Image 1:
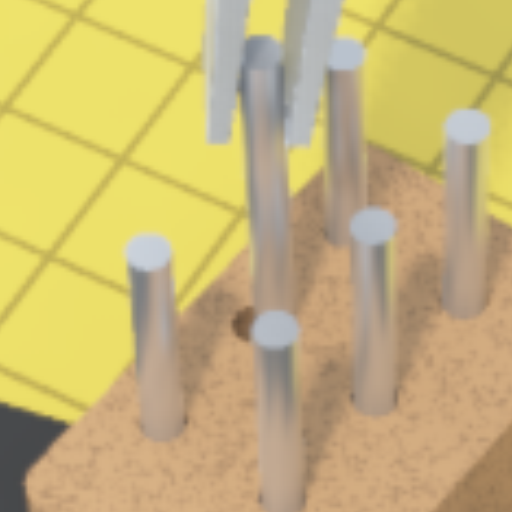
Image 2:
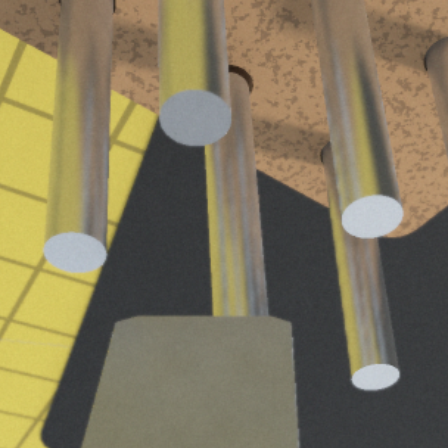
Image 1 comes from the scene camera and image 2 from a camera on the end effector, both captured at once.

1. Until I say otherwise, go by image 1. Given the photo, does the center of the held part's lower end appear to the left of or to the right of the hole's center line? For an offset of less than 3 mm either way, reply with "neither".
neither
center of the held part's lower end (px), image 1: [274, 303]
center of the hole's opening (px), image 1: [256, 324]
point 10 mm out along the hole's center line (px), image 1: [253, 272]
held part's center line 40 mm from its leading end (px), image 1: [260, 84]
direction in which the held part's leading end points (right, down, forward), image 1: [-0.01, 0.57, 0.82]
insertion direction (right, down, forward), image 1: [-0.02, 0.57, 0.82]
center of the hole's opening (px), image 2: [228, 85]
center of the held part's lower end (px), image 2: [225, 91]
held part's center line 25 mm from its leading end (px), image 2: [238, 277]
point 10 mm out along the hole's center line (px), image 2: [232, 150]
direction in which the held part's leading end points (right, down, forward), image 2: [-0.09, -0.87, 0.48]
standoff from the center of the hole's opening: 3.5 mm
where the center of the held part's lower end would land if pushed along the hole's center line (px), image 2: [224, 69]
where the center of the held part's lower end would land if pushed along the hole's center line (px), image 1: [275, 321]
